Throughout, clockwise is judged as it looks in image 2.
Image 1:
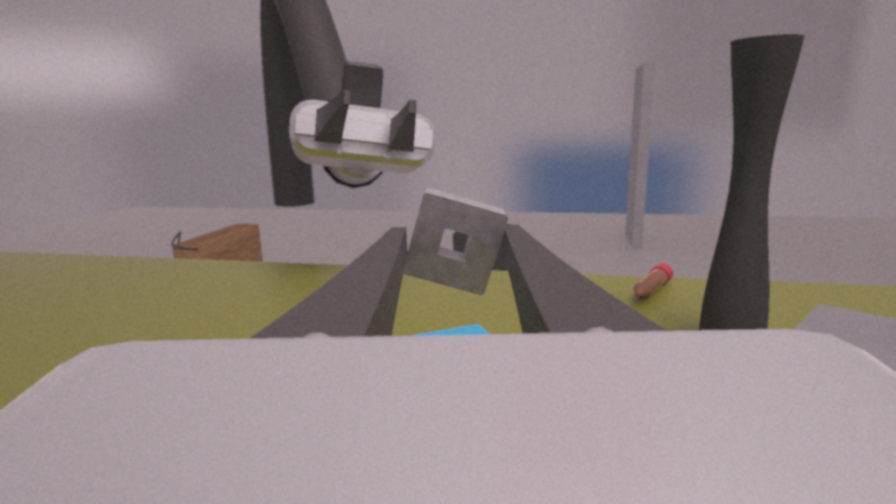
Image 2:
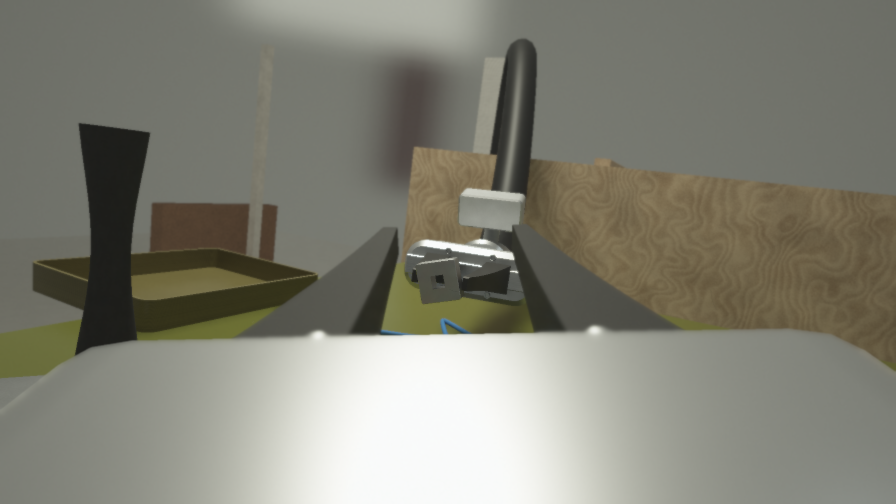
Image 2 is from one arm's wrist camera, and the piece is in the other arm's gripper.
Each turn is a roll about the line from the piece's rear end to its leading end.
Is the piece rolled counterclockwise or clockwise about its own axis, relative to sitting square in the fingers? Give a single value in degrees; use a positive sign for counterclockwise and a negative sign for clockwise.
+17

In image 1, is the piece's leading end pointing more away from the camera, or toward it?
away
